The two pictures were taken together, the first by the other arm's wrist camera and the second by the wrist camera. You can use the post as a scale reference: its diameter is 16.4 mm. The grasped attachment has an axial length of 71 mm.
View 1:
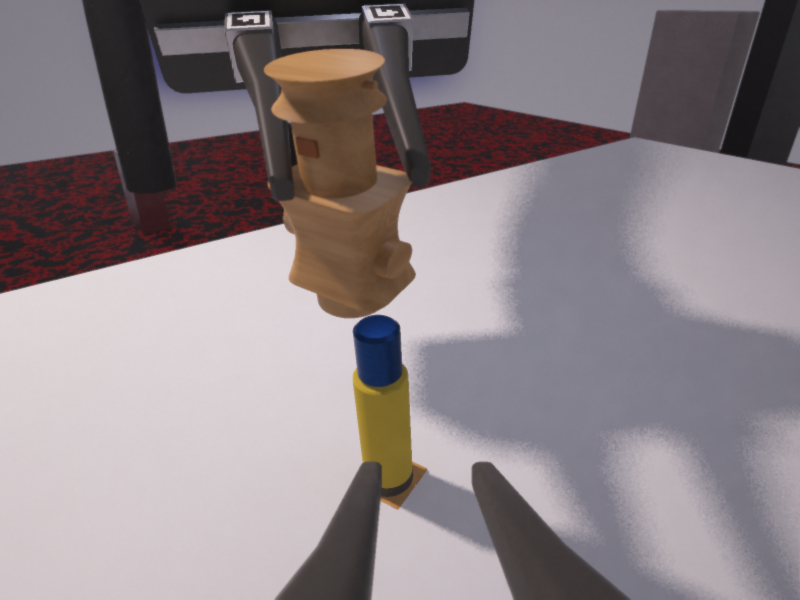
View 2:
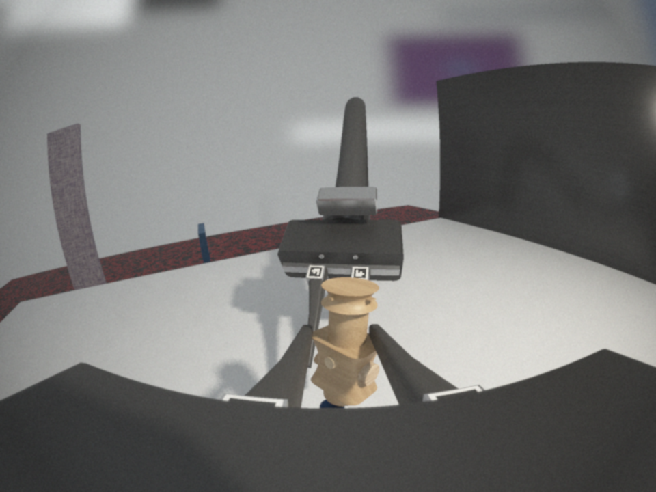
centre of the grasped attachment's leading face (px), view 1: [354, 295]
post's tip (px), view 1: [376, 326]
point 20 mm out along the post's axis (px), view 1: [372, 275]
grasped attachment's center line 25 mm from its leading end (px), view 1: [345, 228]
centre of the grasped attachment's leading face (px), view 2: [342, 393]
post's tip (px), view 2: [332, 405]
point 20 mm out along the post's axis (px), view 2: [332, 384]
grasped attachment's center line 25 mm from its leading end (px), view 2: [345, 361]
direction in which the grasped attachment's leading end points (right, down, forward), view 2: [-0.03, 0.98, 0.17]
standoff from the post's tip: 13 mm
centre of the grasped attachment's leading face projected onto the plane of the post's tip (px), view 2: [341, 406]
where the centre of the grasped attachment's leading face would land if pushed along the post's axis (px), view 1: [357, 327]
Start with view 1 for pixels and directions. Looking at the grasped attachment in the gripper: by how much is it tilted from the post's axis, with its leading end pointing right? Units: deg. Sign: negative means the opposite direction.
1
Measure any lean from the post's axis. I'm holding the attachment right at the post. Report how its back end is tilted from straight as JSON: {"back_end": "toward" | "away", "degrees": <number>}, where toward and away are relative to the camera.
{"back_end": "toward", "degrees": 4}
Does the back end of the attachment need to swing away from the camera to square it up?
Yes
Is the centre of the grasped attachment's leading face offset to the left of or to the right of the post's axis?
left
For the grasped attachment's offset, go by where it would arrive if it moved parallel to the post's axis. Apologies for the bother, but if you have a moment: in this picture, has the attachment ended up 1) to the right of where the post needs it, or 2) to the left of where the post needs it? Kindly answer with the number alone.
2
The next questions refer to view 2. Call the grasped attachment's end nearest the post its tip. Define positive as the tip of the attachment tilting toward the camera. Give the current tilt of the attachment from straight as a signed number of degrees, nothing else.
4
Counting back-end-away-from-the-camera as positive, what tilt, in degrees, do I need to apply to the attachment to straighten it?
-4 degrees
